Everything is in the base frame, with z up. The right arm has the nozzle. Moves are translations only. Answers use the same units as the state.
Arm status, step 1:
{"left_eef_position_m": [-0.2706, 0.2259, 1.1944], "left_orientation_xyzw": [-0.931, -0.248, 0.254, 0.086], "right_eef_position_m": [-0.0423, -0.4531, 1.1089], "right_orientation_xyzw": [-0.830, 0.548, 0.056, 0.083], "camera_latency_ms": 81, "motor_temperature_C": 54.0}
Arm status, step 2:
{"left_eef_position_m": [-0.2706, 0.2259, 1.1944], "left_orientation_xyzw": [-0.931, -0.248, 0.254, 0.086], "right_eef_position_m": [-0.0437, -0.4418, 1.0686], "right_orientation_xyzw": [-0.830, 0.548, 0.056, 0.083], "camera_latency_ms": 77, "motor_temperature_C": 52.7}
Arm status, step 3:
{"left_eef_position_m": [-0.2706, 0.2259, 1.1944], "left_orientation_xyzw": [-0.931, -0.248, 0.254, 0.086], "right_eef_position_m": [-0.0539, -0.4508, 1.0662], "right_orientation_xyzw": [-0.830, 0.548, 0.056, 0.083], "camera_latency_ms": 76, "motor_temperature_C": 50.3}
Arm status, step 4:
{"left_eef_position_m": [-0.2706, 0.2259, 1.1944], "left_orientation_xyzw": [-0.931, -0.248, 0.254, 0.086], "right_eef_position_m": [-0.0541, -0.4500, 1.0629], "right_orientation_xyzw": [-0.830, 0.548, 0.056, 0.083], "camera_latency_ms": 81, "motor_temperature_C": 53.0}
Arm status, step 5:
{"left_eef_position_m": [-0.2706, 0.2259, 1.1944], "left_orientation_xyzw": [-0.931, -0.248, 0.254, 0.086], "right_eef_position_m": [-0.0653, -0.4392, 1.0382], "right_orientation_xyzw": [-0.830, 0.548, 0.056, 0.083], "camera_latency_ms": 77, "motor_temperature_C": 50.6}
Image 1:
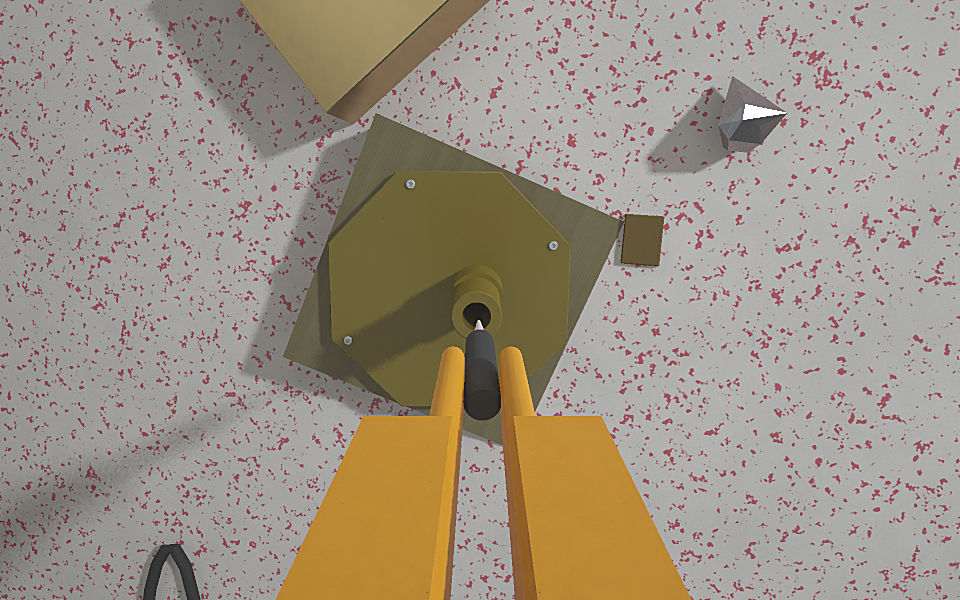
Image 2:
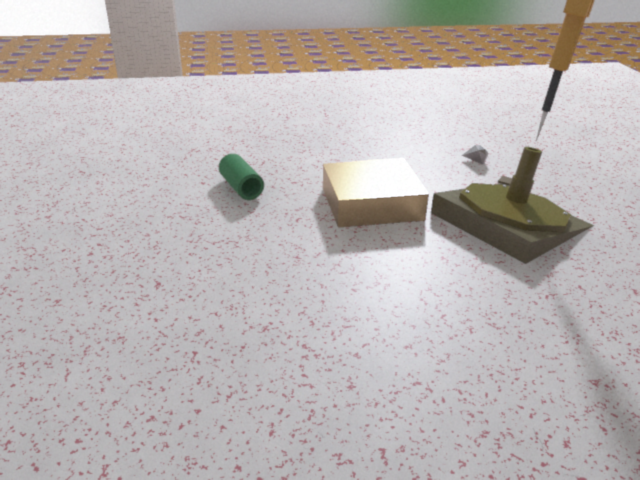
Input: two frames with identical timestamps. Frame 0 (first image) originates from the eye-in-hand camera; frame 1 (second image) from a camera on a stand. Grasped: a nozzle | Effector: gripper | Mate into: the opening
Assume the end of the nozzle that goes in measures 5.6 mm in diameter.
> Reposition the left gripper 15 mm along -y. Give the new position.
[-0.2706, 0.2109, 1.1944]
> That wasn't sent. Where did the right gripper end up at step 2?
[-0.0437, -0.4418, 1.0686]
